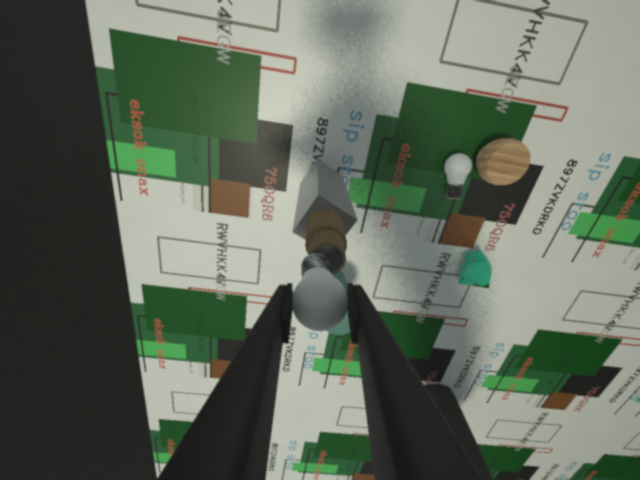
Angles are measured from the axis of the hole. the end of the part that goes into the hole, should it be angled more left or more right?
right
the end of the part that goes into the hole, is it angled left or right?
left
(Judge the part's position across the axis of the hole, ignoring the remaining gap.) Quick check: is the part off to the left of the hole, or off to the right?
It's off to the left.
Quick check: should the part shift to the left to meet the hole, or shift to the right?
It should shift to the right.
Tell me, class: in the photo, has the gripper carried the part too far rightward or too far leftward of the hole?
It has carried it too far leftward.
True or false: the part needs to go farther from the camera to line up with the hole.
False
